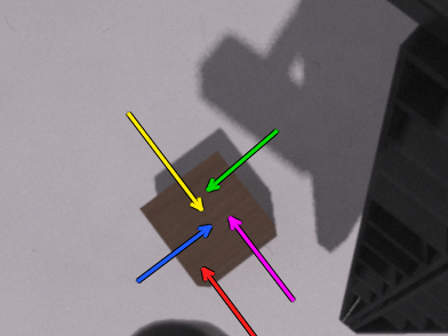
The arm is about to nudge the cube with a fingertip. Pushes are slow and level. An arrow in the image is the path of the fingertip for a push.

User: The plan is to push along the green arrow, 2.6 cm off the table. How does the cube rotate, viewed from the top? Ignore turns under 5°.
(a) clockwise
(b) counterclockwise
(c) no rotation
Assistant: b
